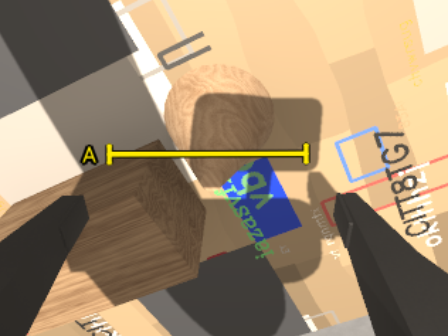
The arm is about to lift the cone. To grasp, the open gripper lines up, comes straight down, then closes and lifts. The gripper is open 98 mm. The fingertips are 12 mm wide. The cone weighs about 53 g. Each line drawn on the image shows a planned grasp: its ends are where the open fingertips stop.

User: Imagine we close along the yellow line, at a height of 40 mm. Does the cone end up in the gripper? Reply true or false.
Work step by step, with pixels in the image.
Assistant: Open fingertips: (109, 154) and (306, 153)
Way in: clear.
The fingers overlap it by 26 mm from their tips.
Width at the pads: 31 mm
Once gripped, the pads press on it about 25° from head-on.
Weight: about 53 g
Center of mass: (217, 132), 2 mm horizontally from the middle of where it's gripped
The pads can hold that.
Answer: true
